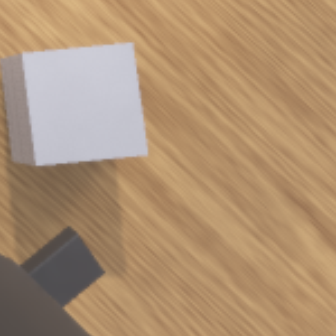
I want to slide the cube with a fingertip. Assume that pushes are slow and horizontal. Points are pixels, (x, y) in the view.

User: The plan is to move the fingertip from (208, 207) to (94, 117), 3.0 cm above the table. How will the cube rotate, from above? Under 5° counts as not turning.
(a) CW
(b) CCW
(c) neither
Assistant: c
